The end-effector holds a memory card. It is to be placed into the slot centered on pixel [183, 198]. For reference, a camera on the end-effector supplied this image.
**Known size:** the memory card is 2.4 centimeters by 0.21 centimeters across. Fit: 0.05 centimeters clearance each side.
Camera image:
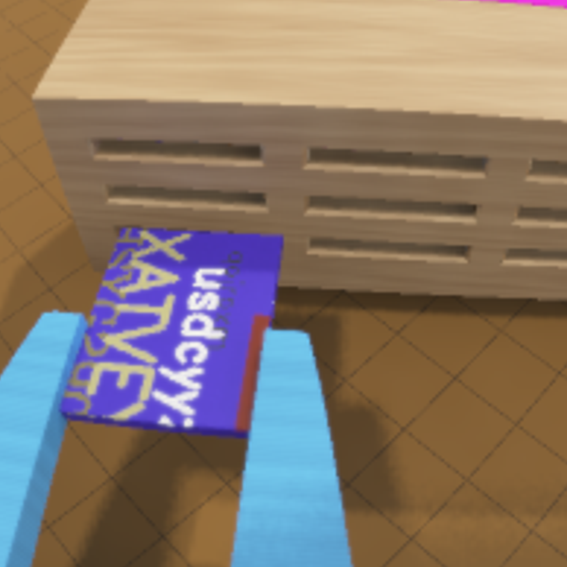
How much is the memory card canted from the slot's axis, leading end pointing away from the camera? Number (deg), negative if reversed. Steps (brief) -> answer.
Leading end at x=201, y=235
30 mm back along its center line: x=157, y=412
If it were straight, that would be at x=159, y=421
The difference has a component of 7.8 px towards the camera
At about 3.31 px/mm, that's 7.8 / 3.31 = 2.4 mm
Its back end leans asin(2.4 / 30) = 5° that way, so its leading end points away from the camera
Answer: 5
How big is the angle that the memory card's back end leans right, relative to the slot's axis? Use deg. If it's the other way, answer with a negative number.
-1
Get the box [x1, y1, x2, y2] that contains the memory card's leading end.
[122, 227, 283, 244]
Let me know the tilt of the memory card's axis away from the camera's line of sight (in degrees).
47°
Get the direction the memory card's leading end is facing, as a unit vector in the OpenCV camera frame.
[0.07, -0.67, 0.74]
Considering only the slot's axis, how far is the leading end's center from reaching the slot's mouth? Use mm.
6.2 mm
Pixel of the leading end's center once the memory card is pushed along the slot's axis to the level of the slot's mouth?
x=209, y=204
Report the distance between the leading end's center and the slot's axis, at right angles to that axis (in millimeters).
4.1 mm
